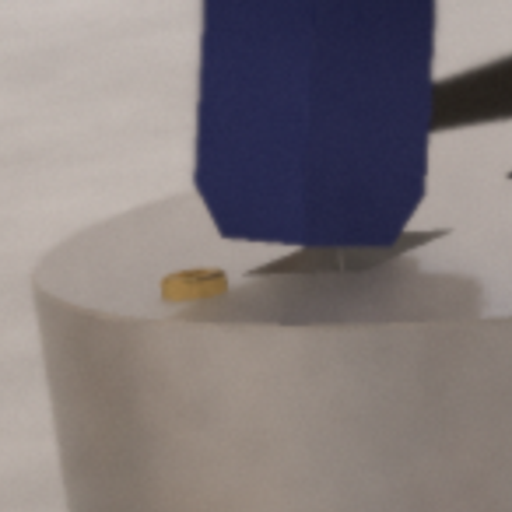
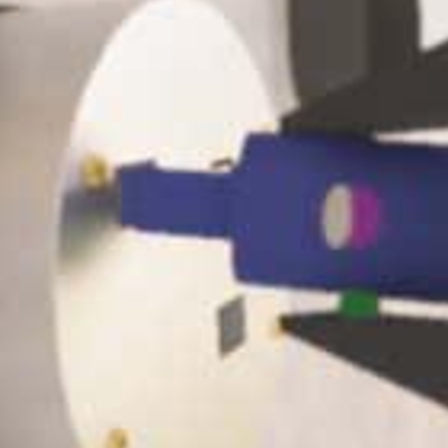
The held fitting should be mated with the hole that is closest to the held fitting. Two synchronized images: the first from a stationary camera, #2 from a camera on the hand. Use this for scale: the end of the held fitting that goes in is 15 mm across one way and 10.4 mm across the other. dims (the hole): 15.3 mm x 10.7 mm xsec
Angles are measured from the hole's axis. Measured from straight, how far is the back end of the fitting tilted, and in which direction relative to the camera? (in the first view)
6°, away from the camera
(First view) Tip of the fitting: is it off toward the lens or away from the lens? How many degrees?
Toward the lens, 6°
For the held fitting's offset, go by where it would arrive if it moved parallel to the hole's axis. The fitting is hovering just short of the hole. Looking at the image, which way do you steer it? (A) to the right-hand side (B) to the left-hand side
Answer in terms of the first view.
A
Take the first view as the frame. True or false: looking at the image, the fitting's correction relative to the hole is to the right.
True
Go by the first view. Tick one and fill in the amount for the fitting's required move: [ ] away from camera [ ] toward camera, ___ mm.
Away from camera, 5.5 mm
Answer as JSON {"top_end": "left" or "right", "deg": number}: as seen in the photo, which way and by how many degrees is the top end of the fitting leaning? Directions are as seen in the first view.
{"top_end": "right", "deg": 11}
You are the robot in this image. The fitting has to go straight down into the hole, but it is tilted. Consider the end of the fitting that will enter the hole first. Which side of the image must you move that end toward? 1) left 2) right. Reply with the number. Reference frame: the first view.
2
